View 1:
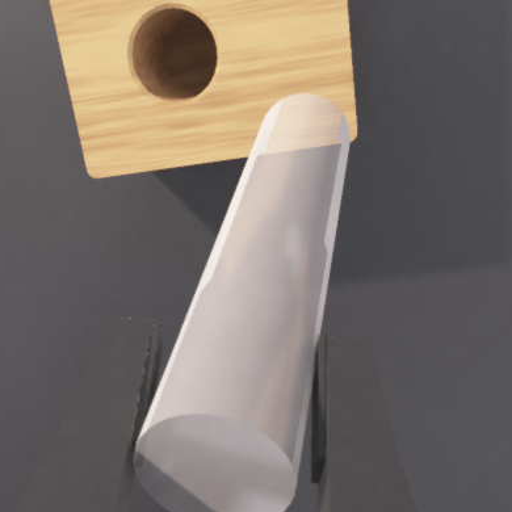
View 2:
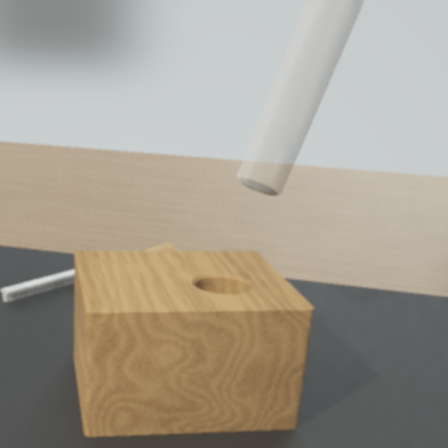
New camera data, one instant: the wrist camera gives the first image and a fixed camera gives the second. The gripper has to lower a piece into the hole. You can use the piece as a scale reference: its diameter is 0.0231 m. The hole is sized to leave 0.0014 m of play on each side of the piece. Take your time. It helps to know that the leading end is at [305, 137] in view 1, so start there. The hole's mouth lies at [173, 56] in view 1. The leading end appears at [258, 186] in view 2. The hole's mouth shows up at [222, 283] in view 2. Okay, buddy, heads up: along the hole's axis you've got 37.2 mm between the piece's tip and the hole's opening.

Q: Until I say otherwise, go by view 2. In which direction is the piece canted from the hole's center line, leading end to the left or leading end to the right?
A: left
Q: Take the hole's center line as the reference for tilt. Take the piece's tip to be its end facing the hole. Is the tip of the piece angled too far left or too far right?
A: Too far left
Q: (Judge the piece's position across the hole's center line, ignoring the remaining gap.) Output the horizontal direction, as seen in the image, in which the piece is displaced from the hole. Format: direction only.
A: right
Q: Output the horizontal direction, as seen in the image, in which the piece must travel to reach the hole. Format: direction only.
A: left
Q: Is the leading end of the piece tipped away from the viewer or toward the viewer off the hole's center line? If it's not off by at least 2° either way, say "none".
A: away
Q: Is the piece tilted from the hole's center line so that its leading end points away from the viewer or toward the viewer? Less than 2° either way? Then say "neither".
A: away
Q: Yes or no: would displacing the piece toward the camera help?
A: Yes
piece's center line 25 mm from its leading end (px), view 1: [293, 179]
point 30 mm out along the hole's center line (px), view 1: [154, 58]
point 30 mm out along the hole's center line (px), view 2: [228, 219]
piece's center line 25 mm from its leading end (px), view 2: [278, 138]
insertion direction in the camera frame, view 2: [-0.04, 0.93, 0.37]
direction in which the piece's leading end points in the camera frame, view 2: [-0.31, 0.85, 0.43]
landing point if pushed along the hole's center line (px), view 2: [250, 259]
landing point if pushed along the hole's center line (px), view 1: [306, 122]
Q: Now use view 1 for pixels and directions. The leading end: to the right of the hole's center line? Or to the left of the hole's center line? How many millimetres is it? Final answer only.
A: 40.3 mm right
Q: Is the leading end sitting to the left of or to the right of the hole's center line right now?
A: right
